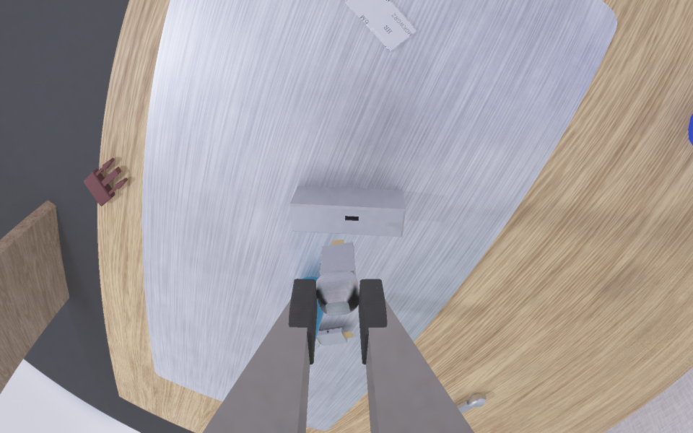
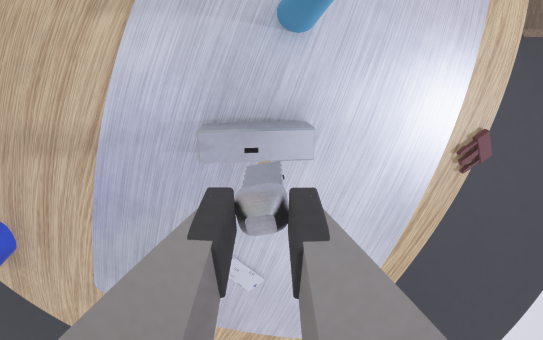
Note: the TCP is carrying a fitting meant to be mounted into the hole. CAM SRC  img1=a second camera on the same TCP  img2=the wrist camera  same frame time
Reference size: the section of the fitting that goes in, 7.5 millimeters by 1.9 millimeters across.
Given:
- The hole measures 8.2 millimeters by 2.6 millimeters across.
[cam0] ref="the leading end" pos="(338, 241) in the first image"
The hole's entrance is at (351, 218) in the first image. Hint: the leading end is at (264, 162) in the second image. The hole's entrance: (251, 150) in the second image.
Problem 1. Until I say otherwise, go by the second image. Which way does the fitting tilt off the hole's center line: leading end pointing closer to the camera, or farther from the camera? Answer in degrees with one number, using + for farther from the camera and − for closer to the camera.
-3
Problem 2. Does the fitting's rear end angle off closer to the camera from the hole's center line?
No
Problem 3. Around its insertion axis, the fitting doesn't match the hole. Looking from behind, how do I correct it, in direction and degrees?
Clockwise by 10°
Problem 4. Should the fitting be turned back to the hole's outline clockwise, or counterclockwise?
clockwise
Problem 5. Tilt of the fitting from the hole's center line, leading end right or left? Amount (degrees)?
Right, 6°
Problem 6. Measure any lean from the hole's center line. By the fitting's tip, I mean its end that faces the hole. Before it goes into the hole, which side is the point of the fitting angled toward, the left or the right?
It's angled toward the right.
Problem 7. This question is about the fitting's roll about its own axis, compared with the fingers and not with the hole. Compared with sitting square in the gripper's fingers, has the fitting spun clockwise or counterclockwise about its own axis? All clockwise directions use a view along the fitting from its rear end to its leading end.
Counterclockwise
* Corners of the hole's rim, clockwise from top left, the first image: (345, 216), (358, 217), (358, 220), (345, 219)
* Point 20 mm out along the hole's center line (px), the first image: (349, 235)
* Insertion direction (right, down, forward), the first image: [0.07, -0.52, 0.85]
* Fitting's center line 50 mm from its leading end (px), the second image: (261, 213)
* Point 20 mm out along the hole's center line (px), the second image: (252, 159)
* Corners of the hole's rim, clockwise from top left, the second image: (244, 148), (257, 148), (257, 152), (245, 152)
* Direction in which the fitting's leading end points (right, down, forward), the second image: [0.00, -0.40, 0.92]
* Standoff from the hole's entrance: 26.0 mm
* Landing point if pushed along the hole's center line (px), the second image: (262, 150)
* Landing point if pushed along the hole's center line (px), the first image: (341, 218)
